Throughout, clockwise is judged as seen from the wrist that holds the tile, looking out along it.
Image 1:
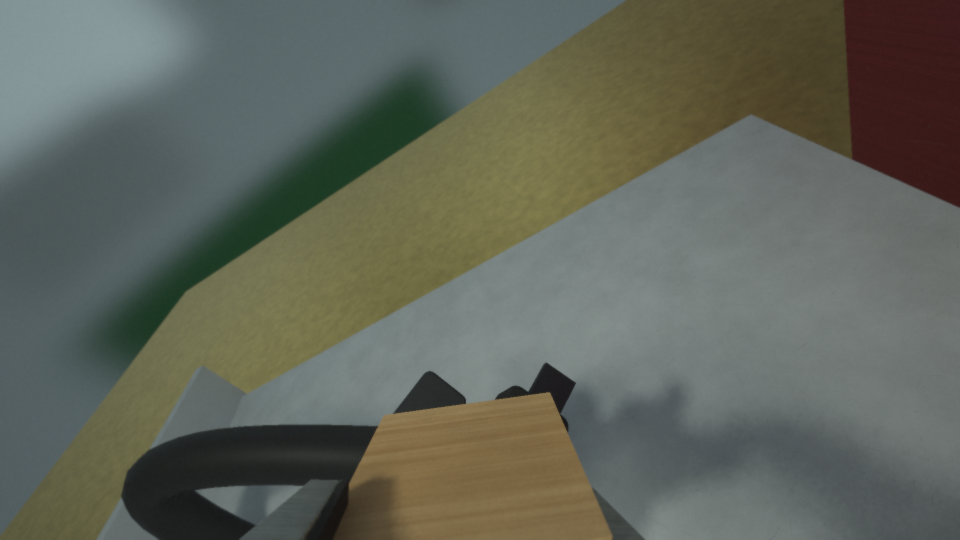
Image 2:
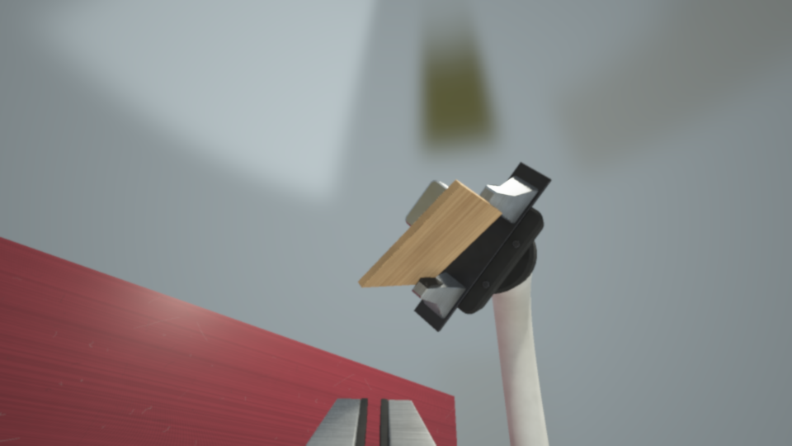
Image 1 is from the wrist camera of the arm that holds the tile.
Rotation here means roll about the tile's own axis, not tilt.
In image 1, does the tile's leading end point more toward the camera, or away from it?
away
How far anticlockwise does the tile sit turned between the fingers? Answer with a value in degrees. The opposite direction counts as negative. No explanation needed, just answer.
+11
